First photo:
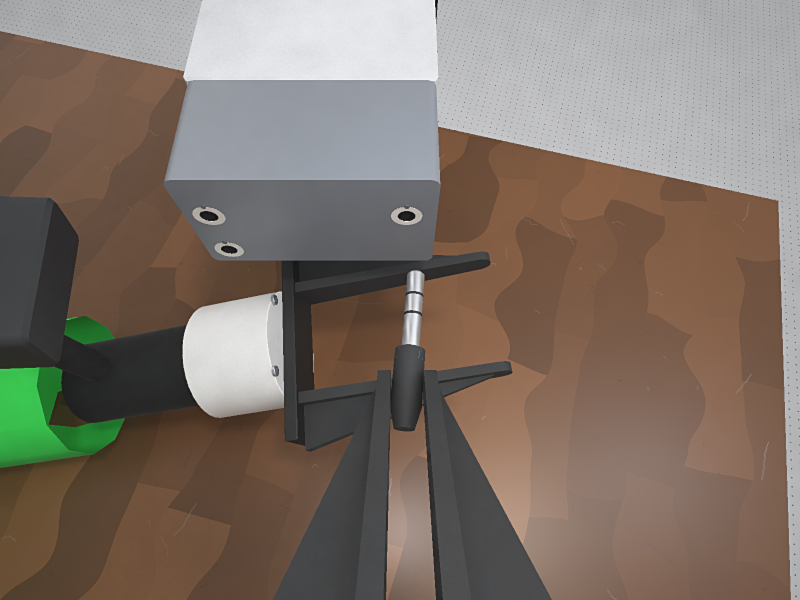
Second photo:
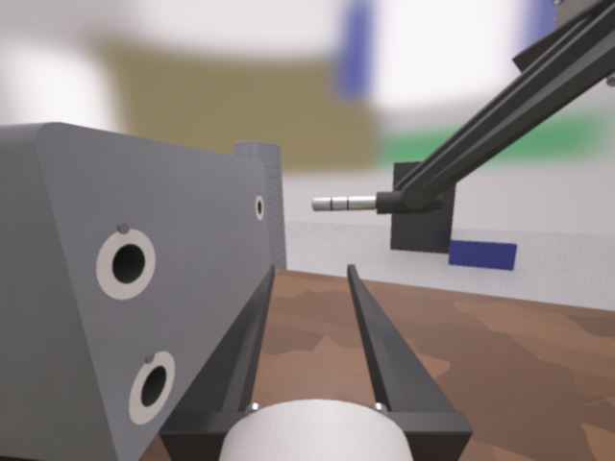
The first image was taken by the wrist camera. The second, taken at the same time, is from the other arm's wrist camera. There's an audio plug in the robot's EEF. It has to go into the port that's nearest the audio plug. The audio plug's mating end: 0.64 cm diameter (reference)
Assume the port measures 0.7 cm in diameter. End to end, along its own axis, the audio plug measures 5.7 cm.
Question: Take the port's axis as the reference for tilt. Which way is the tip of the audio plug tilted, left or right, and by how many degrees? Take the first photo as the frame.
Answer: Right, 4.6 degrees
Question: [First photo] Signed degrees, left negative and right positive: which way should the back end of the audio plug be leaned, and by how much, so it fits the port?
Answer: +4.6°
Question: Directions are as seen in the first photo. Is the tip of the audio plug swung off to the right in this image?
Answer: Yes.
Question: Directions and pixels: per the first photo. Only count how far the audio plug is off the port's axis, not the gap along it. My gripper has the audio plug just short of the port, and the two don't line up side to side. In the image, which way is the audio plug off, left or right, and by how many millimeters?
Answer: Right, 3 mm
